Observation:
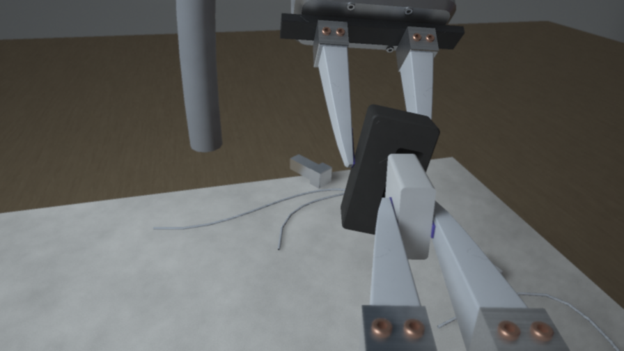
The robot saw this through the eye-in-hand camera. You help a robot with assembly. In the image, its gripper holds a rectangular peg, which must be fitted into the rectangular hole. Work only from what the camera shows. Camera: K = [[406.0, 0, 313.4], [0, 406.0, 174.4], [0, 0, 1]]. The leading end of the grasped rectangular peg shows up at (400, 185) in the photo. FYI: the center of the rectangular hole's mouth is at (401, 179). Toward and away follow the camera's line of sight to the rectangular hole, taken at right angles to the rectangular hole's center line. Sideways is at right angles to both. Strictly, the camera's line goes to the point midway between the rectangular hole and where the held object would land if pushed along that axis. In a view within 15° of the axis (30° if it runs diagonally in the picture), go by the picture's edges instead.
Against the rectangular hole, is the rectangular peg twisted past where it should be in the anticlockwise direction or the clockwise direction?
anticlockwise

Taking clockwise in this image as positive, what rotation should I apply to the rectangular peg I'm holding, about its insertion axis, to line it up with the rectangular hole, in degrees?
+13°

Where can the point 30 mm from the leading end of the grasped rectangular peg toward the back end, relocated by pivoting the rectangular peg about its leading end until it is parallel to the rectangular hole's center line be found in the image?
(412, 217)

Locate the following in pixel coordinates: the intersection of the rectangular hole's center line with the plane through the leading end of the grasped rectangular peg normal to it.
(405, 190)

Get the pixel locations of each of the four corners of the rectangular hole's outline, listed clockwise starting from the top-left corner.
(397, 147), (424, 153), (404, 210), (379, 205)

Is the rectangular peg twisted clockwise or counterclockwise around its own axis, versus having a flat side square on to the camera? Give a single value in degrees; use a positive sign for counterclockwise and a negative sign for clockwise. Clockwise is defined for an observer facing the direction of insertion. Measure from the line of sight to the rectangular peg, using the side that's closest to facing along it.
-23

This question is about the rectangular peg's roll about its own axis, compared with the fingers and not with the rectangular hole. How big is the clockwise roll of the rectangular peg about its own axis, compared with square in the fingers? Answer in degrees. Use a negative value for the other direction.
0

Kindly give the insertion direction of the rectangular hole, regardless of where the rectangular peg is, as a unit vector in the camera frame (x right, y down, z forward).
[0.02, -0.40, 0.91]

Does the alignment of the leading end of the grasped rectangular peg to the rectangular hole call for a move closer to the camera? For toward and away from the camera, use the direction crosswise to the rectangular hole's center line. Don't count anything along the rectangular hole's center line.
No

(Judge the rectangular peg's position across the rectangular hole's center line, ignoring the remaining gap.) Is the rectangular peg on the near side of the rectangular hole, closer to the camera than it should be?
Yes

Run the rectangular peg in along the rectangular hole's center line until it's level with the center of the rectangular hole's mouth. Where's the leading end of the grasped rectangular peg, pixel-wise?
(395, 175)

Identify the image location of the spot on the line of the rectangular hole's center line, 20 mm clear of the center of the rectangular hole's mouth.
(408, 198)

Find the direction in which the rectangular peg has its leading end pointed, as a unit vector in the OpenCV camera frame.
[0.04, -0.39, 0.92]

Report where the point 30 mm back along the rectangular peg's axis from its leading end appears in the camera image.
(411, 216)

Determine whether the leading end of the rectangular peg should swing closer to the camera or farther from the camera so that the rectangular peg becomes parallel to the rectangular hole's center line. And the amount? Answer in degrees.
Closer, 1°

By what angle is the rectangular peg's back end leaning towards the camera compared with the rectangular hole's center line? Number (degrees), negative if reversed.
1

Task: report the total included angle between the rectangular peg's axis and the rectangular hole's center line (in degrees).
1°
